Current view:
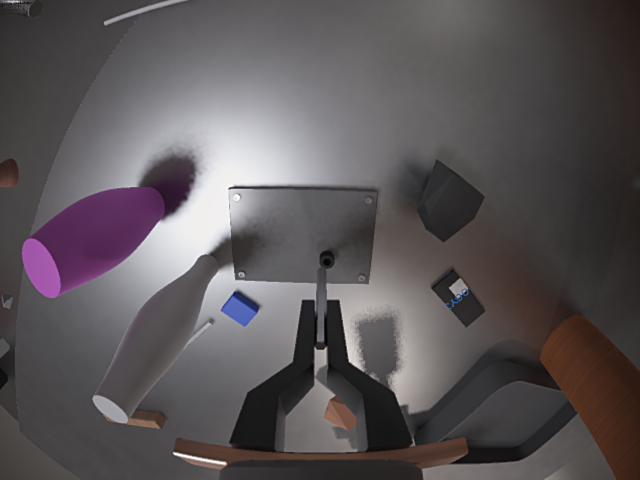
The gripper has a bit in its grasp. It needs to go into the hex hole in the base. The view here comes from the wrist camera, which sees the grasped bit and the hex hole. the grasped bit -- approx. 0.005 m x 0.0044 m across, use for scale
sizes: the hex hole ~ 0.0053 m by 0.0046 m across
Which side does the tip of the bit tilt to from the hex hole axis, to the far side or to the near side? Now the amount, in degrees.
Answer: 0 degrees
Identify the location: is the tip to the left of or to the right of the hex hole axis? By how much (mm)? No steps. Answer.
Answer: 3.2 mm left
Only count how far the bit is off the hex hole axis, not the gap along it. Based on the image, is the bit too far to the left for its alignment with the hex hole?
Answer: Yes
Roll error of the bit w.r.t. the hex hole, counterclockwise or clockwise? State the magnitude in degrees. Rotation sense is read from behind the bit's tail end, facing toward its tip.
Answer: Unclear from this view: somewhere between 11 degrees clockwise and 20 degrees counterclockwise. A closer look or another angle would help.
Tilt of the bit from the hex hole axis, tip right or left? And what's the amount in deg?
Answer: 1 degree right
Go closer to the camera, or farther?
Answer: Farther.
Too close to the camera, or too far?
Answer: Too close.
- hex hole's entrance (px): [327, 262]
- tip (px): [321, 270]
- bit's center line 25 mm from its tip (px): [321, 294]
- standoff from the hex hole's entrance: 14.7 mm
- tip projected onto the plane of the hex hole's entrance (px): [321, 259]
